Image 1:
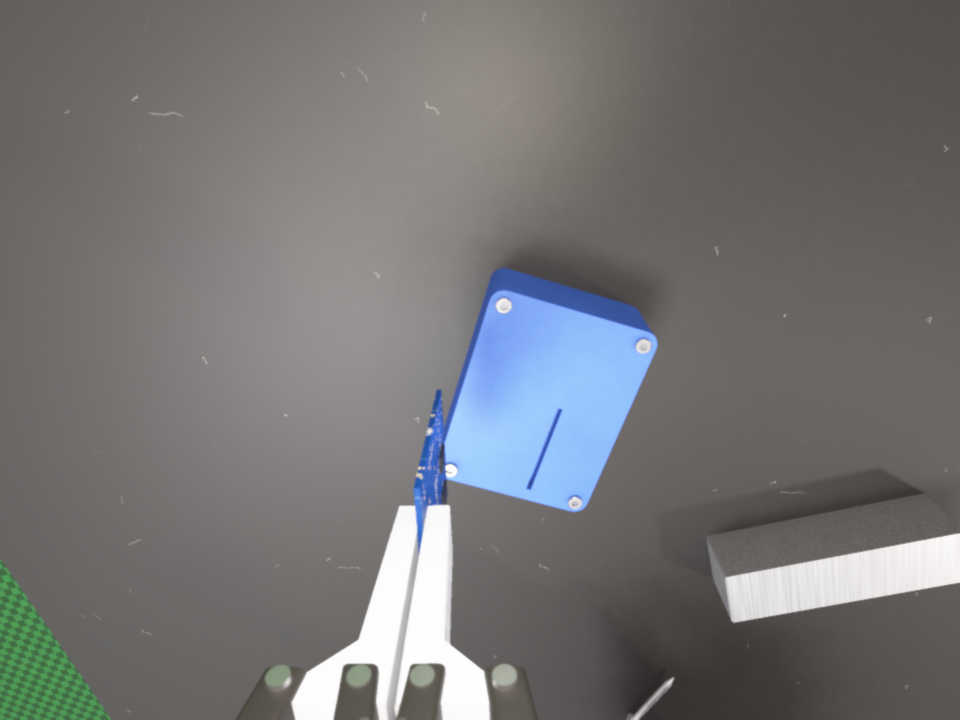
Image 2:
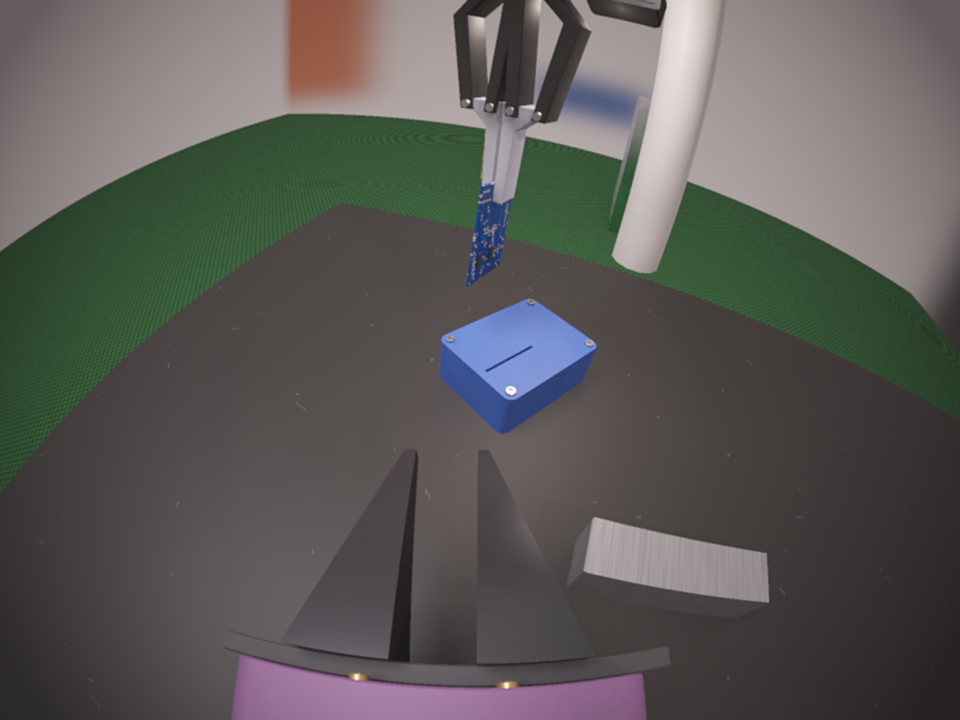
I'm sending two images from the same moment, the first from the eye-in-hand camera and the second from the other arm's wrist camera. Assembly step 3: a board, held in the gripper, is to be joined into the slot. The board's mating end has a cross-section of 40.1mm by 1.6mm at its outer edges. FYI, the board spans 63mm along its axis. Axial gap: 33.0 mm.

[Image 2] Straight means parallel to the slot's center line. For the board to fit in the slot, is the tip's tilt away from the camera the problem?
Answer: No
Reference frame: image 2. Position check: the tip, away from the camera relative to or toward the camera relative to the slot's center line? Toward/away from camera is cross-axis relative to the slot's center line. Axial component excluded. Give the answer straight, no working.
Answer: away
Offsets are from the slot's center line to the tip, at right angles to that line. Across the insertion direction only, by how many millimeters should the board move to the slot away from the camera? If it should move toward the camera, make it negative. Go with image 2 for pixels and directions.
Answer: -37 mm
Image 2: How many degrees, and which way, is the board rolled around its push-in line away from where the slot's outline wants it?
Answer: 18° counterclockwise.
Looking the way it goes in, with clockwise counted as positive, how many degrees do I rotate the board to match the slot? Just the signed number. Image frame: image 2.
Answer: +18
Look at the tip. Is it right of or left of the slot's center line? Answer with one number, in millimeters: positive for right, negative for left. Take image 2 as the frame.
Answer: -25
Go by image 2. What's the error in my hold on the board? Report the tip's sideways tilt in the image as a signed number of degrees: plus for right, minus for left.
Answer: -2°
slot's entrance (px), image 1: [543, 450]
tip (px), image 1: [442, 442]
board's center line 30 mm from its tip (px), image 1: [434, 487]
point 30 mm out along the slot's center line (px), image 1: [549, 493]
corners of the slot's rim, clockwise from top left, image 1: [557, 408], [562, 409], [530, 490], [526, 488]
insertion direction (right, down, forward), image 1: [0.02, -0.41, 0.91]
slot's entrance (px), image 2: [510, 358]
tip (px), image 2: [483, 275]
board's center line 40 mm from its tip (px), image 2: [493, 217]
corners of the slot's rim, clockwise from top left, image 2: [484, 370], [531, 345], [533, 347], [486, 372]
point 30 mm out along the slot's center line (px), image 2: [518, 319]
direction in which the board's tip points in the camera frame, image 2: [-0.14, 0.76, 0.63]
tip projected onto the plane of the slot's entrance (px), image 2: [478, 316]
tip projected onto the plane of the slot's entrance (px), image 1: [449, 399]
